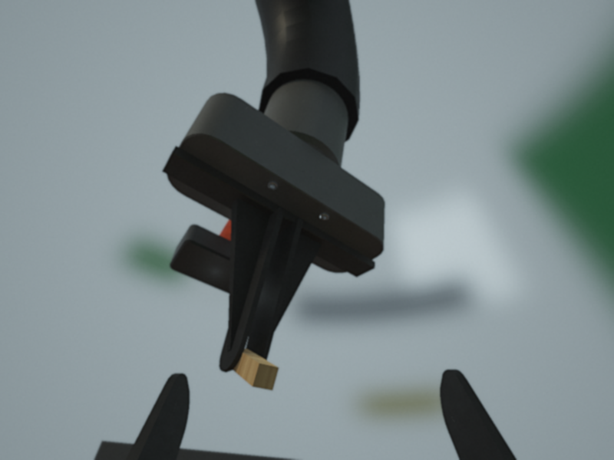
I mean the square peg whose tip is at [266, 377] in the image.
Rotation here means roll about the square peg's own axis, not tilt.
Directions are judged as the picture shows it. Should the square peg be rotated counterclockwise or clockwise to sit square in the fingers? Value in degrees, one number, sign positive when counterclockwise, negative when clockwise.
-7

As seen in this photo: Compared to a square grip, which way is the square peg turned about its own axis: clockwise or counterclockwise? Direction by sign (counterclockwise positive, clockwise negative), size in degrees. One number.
7

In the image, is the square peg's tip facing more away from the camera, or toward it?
toward
